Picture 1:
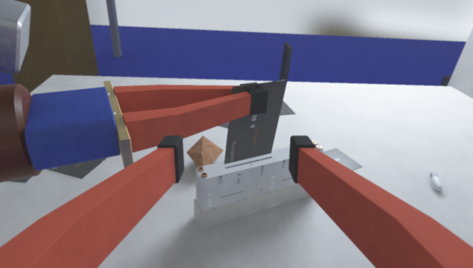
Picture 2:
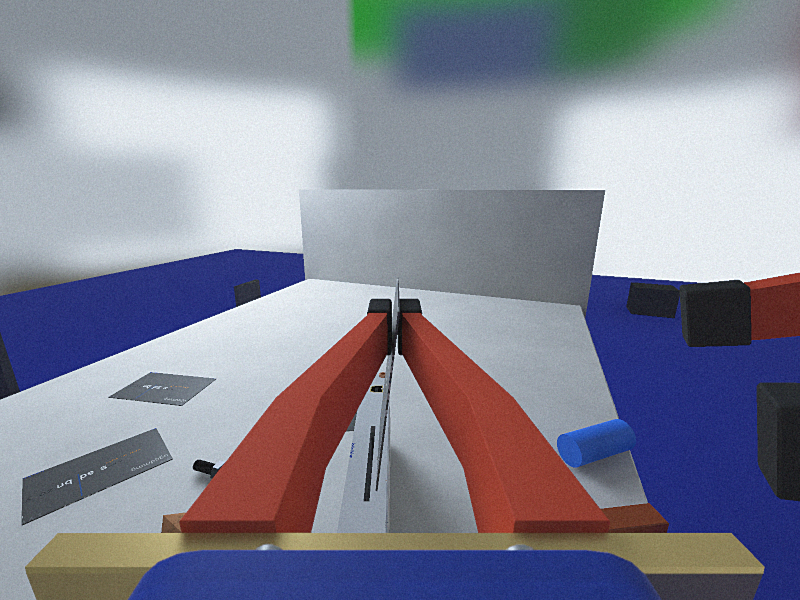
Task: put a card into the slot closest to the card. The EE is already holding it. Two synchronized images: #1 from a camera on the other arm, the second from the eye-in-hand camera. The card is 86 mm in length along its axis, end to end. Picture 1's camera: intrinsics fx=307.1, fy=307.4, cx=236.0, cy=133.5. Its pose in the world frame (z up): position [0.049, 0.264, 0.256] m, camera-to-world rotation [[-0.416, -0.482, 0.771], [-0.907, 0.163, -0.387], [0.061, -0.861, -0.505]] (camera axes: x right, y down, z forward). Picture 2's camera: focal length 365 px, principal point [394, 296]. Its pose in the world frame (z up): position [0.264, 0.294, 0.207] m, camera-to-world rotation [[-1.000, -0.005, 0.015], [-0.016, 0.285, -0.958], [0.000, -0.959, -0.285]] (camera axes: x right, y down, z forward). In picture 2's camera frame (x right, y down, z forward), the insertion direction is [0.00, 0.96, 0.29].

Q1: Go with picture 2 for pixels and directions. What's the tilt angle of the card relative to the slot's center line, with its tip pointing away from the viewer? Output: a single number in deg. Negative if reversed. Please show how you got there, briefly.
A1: Tip at [378, 449]
50 mm back along its center line: [389, 363]
If it were straight, that would be at [377, 362]
The difference has a component of 0.6 px toward the viewer
At about 0.96 px/mm, that's 0.6 / 0.96 = 0.6 mm
Its tail end leans asin(0.6 / 50) = 1° that way, so its tip points away from the viewer
Answer: +1
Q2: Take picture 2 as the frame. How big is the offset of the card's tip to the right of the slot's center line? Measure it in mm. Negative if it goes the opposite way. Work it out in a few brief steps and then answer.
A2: Tip at [378, 449], slot at [370, 458]
Gap along the axis ≈ 9.5 mm
Pushed straight in, it lands at [379, 464]
Its miss has a component of 8.8 px to the right
Scale that way ≈ 1.88 px/mm
Offset = 8.8 / 1.88 = 4.7 mm
Answer: +4.7
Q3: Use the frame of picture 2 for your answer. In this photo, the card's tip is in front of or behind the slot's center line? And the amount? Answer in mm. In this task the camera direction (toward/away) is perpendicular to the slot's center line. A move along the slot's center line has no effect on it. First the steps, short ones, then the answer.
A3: Picture 2: tip at [378, 449], slot at [370, 458]
Picture 1: tip at [248, 158], slot at [249, 162]
Let g be the gap along the axis, d the offset away from picture 2's camera, and s the offset to the right in picture 2
s ≈ 4.7 mm
In picture 2 it looks 3.9 mm out along the axis: 0.76 g + 0.65 d - 0.01 s = 3.9
In picture 1 it looks -1.5 mm across the axis (right is positive): 0.82 d + 0.57 s = -1.5
Solving: g = 9.6 mm, d = -5.1 mm
Answer: In front, 5.1 mm
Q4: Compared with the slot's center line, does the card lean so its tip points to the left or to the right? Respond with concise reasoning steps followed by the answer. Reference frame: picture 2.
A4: Tip at [378, 449]
50 mm back along its center line: [389, 363]
If it were straight, that would be at [377, 362]
The difference has a component of 11.8 px to the right
At about 2.08 px/mm, that's 11.8 / 2.08 = 5.7 mm
Its tail end leans asin(5.7 / 50) = 7° that way, so its tip points to the left
Answer: Left
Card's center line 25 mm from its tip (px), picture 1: [251, 139]
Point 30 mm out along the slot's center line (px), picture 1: [251, 138]
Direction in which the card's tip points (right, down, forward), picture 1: [-0.10, 0.80, 0.59]
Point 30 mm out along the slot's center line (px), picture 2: [369, 410]
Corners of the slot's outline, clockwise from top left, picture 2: [370, 426], [375, 426], [369, 501], [363, 501]
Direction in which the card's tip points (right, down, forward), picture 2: [-0.11, 0.95, 0.29]
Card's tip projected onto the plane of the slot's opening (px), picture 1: [247, 165]
